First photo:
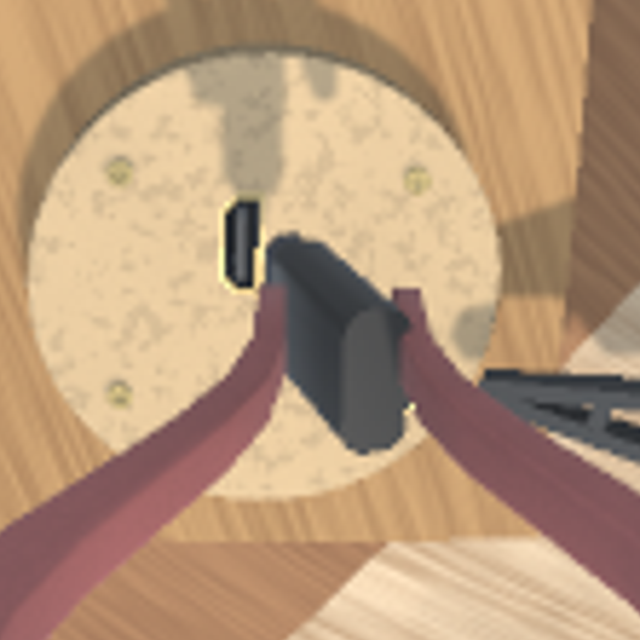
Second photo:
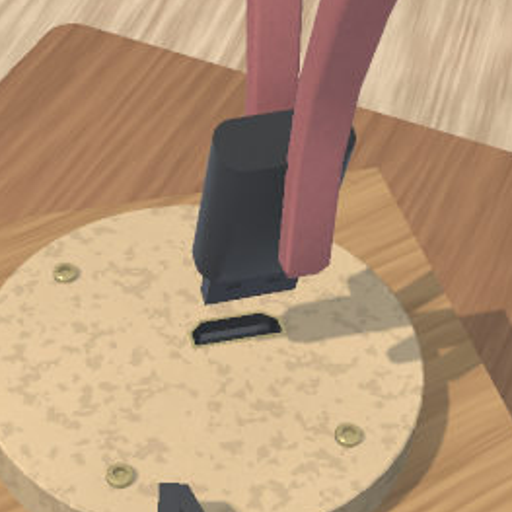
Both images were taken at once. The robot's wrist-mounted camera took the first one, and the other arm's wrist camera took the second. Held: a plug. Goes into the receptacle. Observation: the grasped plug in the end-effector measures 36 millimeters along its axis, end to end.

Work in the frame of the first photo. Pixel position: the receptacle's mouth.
(241, 245)

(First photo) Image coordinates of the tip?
(278, 281)

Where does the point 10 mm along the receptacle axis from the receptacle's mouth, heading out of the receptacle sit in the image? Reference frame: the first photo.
(242, 266)

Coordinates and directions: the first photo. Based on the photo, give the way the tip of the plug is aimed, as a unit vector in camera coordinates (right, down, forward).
[-0.33, -0.20, 0.92]

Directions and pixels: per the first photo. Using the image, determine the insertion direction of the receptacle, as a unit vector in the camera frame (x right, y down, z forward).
[-0.07, -0.20, 0.98]

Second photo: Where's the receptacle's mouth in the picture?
(235, 328)

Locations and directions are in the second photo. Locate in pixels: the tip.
(245, 285)

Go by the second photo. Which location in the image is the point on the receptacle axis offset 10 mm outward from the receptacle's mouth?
(239, 283)

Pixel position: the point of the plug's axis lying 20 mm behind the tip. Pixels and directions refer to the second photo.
(265, 209)

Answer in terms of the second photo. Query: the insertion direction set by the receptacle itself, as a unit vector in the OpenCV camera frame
[-0.02, 0.64, 0.76]

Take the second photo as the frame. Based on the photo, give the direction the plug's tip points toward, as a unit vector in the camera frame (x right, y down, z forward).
[-0.08, 0.43, 0.90]

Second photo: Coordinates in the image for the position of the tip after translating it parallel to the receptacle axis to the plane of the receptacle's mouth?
(239, 350)

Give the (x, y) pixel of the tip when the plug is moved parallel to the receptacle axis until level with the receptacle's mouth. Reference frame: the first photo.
(274, 249)

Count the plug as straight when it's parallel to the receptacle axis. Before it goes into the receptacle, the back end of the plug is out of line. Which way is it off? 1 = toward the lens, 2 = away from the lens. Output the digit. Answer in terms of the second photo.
1

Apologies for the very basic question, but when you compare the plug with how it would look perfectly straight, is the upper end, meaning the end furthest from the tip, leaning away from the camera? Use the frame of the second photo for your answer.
No

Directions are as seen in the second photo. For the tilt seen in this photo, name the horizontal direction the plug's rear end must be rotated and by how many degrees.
Left, 4.8°

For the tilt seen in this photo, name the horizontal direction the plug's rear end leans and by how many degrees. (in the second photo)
Right, 4.8°

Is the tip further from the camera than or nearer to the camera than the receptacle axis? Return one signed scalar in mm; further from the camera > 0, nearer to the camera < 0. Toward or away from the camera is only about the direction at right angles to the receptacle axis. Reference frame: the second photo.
-4.7

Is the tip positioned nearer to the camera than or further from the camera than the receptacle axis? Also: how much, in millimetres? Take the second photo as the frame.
nearer, 4.7 mm

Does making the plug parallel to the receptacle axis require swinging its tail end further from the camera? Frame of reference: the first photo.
no

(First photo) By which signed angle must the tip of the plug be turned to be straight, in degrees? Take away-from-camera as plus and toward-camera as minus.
+2.3°

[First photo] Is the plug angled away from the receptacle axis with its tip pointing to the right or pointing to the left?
left

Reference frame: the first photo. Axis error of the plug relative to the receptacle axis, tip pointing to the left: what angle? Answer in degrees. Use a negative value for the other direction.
15.0
